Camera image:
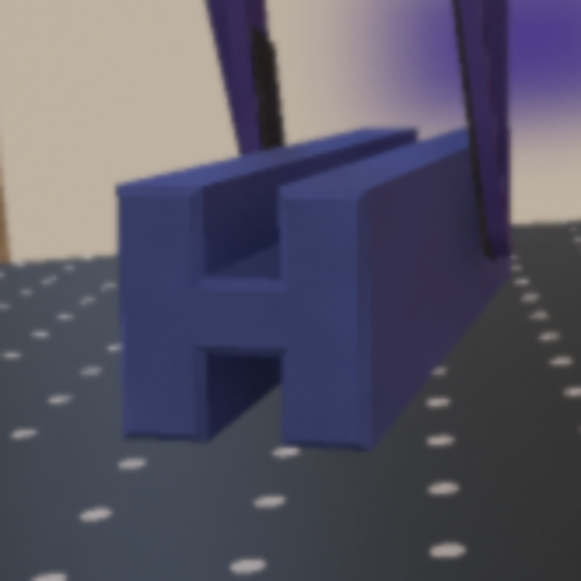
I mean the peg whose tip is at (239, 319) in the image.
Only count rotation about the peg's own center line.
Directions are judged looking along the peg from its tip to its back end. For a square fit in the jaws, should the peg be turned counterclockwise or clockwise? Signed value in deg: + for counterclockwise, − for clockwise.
8.2

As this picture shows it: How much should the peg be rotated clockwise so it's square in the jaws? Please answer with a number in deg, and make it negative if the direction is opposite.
-8.2

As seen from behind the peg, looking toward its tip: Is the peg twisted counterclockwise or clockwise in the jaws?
counterclockwise

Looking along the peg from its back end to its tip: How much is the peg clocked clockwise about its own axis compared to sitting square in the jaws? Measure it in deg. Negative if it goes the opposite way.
-8.2
